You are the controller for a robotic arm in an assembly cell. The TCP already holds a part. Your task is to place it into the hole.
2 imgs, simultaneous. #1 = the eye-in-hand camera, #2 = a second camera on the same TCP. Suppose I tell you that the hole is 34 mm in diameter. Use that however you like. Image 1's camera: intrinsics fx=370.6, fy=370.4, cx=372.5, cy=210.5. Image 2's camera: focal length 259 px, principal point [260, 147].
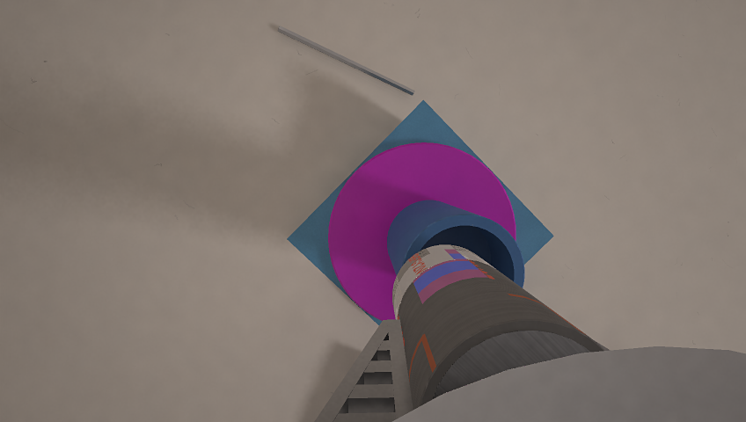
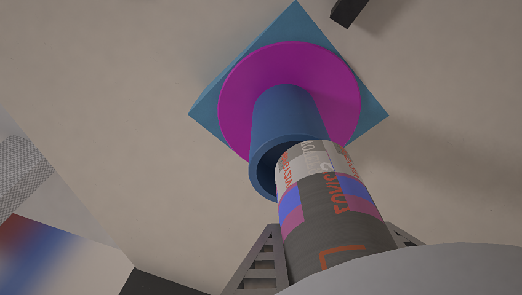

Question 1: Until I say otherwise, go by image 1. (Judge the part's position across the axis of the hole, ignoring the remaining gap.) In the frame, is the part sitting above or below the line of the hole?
Below
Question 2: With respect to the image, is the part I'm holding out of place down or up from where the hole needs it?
down
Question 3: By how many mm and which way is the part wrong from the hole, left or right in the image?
7.5 mm left
